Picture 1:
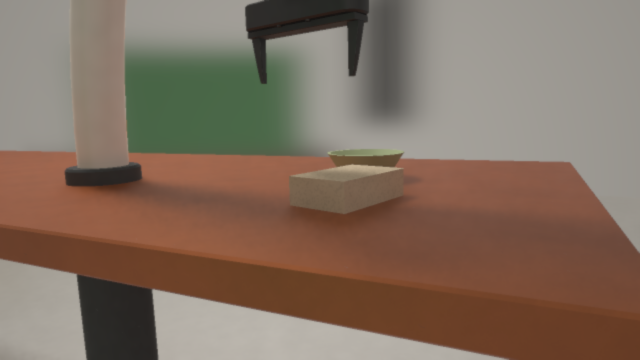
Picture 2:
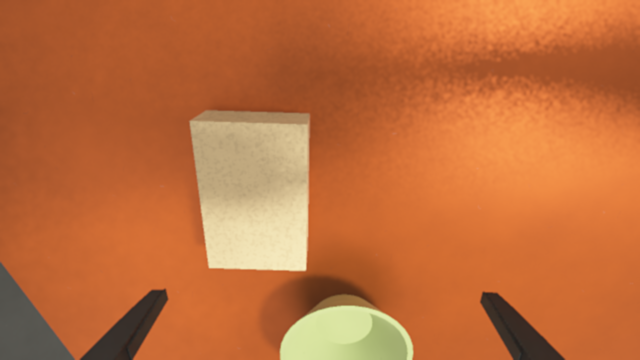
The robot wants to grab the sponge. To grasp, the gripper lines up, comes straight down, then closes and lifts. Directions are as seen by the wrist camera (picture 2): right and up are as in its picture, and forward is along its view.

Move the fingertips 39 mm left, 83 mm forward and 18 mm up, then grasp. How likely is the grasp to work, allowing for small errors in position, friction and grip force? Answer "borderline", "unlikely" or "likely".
borderline

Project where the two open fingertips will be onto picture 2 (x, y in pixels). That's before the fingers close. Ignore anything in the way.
(166, 213) and (342, 214)

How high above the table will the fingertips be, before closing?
27 mm
